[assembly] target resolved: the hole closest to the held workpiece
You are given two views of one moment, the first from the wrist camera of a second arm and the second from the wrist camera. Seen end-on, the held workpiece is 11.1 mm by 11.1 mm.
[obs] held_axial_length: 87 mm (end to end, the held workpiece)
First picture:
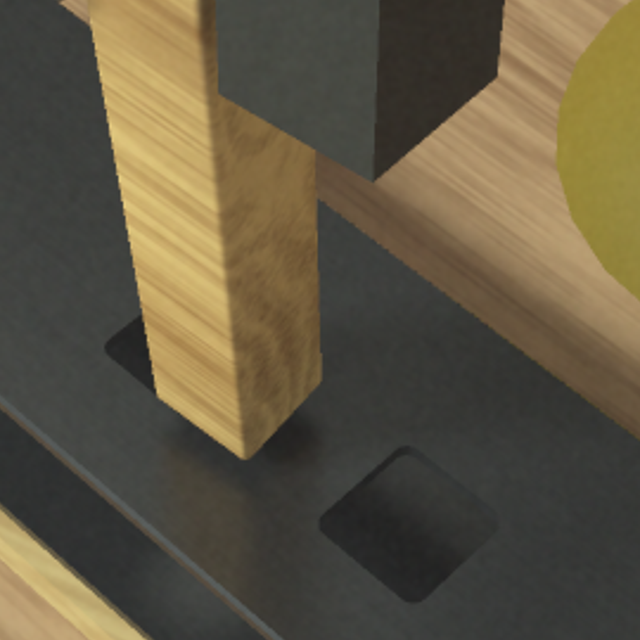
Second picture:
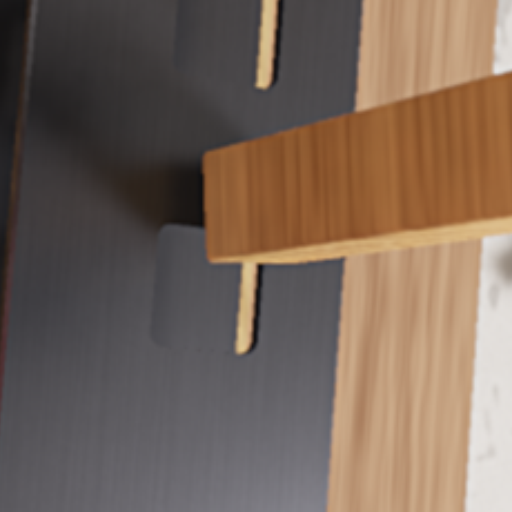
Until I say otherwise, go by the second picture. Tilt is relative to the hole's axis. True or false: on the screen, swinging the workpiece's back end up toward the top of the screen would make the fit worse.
True

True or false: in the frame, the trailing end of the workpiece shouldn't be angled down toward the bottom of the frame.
False

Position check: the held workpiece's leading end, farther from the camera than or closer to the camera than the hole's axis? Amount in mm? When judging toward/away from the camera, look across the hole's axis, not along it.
3.2 mm farther

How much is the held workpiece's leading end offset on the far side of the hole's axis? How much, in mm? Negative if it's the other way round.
+3.2

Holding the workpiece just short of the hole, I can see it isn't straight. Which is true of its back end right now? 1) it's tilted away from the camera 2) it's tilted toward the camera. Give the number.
1

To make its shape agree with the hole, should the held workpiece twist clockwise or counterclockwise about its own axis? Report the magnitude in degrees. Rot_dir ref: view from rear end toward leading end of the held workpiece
4.8° clockwise

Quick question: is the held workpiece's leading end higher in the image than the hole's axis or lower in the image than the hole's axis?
higher

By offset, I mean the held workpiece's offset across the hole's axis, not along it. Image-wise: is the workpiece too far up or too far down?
Too far up
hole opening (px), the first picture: (192, 346)
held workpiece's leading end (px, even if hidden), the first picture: (239, 388)
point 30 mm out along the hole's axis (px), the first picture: (174, 137)
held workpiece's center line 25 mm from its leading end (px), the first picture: (225, 246)
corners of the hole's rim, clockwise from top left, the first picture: (98, 347), (194, 272), (286, 345), (190, 424)
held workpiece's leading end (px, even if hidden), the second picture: (247, 208)
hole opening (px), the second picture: (208, 289)
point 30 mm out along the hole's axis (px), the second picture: (374, 291)
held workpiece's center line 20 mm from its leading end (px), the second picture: (374, 183)
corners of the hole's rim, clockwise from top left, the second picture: (159, 222), (266, 235), (256, 354), (149, 346)
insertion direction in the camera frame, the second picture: [-0.42, 0.03, 0.91]
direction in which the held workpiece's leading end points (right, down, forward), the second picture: [-0.51, 0.09, 0.86]
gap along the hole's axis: 3.4 mm
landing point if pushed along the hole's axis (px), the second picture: (231, 210)
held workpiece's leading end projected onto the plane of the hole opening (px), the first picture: (241, 409)
